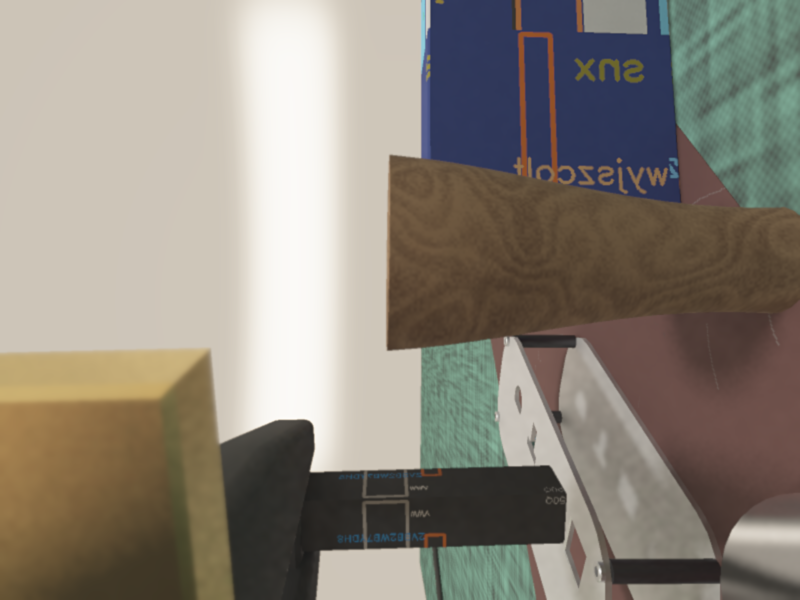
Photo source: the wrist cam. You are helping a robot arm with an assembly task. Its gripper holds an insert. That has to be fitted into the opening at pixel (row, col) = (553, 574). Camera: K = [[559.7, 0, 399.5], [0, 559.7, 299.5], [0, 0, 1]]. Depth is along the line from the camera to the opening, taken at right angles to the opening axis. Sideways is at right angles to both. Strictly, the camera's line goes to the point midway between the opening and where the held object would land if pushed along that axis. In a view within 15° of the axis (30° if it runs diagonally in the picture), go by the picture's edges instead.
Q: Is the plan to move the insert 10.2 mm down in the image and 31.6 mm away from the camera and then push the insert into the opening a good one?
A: Not yet. Turn the insert 13° clockwise, as seen from its rear end. Then make that move, and slide it straight in.
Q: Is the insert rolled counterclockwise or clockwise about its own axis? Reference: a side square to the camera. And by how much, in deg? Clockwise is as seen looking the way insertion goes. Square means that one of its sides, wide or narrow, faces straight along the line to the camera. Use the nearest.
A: Clockwise, 33°
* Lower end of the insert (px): (558, 502)
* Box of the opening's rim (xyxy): [563, 517, 585, 590]
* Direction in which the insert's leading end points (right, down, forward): [1.00, -0.02, 0.02]
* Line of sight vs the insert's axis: 74°
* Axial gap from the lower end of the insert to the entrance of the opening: 12.4 mm
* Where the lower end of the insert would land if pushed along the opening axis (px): (619, 502)
